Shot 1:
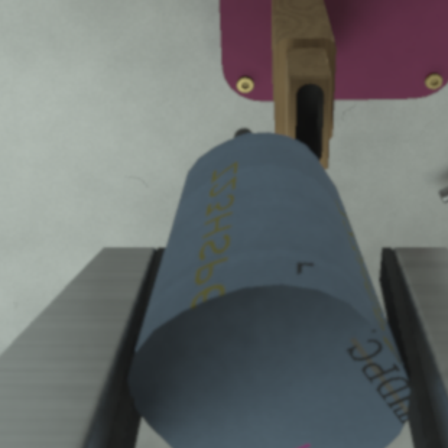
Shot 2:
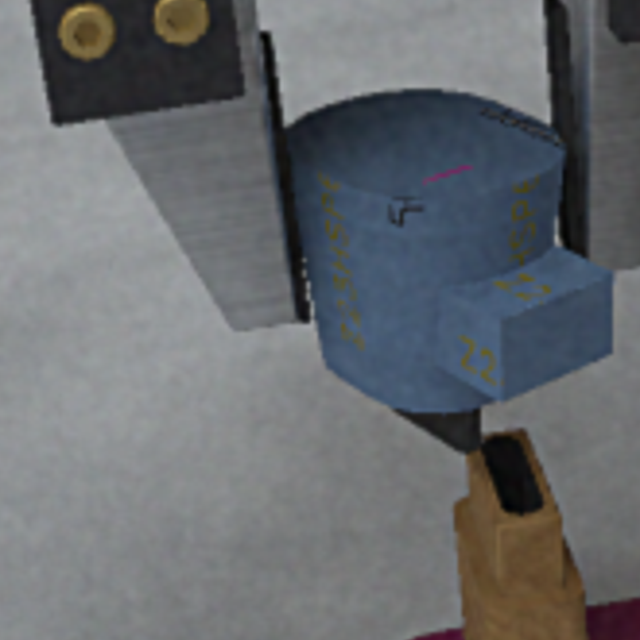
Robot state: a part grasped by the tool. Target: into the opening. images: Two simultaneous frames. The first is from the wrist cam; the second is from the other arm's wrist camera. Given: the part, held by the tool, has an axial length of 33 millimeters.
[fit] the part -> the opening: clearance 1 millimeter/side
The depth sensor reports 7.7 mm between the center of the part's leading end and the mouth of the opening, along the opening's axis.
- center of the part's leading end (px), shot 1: (261,160)
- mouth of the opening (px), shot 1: (309,125)
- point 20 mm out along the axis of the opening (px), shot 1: (322,220)
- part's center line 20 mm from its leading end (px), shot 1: (268,276)
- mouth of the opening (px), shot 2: (511,474)
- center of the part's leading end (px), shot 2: (434,426)
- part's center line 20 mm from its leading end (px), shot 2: (426,257)
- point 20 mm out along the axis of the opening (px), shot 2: (501,312)
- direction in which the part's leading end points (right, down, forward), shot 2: [-0.01, 0.88, 0.48]
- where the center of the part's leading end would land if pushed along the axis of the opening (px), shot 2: (439,487)
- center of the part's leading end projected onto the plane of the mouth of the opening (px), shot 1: (261,128)
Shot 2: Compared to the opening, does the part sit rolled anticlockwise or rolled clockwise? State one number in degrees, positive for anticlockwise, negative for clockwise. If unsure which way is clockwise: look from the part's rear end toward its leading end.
29
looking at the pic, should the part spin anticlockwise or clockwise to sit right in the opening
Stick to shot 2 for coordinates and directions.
clockwise
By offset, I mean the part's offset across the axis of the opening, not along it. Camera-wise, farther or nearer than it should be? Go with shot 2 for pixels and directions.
Nearer
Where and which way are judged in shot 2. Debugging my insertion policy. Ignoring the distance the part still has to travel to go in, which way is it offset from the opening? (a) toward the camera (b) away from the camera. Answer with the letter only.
a
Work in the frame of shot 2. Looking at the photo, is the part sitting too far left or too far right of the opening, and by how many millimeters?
Too far left, 7.9 mm
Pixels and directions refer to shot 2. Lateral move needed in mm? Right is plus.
7.9 mm
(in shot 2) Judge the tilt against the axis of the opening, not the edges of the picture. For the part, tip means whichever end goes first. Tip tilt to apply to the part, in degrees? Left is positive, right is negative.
-2°
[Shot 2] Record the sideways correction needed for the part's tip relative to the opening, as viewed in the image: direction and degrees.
Right, 2°
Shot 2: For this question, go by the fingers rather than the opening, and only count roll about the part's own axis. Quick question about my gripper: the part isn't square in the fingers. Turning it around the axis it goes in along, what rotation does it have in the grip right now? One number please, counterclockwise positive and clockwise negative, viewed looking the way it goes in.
29°
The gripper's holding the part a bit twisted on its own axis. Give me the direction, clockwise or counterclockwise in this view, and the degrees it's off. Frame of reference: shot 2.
Counterclockwise, 29°
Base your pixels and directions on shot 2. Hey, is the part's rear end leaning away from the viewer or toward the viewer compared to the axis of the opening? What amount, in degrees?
0°
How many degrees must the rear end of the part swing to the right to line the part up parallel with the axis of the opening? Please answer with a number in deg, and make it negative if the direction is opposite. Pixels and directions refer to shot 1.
-2
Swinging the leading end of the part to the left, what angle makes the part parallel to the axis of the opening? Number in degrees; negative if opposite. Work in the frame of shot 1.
-2
